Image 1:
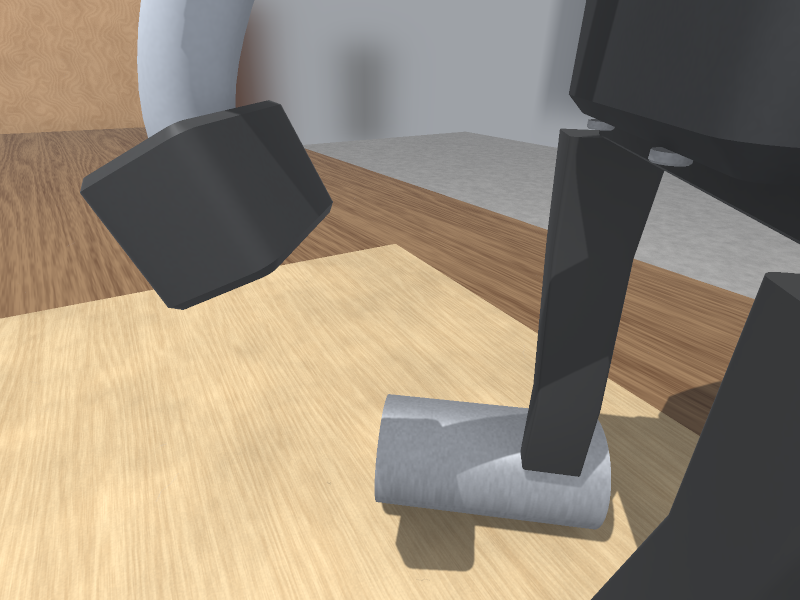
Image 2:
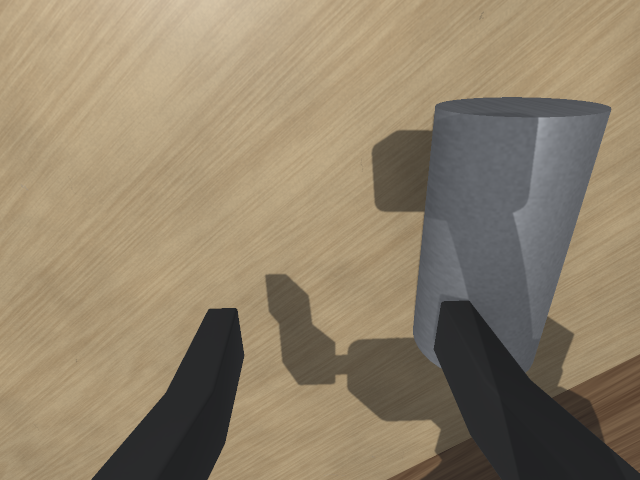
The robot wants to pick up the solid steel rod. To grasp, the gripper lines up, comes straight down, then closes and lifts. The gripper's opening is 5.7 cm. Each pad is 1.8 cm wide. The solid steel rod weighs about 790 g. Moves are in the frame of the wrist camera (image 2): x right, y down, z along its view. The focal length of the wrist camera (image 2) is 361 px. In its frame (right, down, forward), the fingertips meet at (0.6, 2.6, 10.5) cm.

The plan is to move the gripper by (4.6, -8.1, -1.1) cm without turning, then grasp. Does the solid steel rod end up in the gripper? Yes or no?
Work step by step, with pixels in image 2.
Open fingertips: (410, 32) and (627, 28)
Their height above the table: 1.2 cm
Way in: clear.
Between the pads: nothing. They close 0.8 cm to the side of it.
Answer: No

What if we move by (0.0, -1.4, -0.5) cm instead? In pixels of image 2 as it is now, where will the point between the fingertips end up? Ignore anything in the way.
(340, 284)

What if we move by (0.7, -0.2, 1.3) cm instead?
(359, 313)

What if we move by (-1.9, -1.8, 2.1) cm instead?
(281, 262)

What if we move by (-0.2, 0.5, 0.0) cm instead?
(332, 348)
